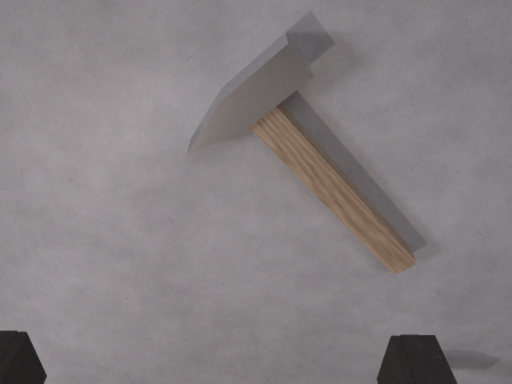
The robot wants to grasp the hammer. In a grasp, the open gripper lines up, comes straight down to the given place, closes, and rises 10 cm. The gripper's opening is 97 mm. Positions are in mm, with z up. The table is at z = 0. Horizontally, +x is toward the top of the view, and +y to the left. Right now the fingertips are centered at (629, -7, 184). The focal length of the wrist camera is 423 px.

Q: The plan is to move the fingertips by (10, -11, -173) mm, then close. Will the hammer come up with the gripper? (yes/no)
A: yes

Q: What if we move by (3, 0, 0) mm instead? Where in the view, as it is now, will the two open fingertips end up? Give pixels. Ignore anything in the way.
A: (34, 347) and (384, 350)

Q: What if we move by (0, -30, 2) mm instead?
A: (144, 362) and (492, 365)

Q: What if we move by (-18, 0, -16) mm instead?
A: (73, 345) and (362, 348)
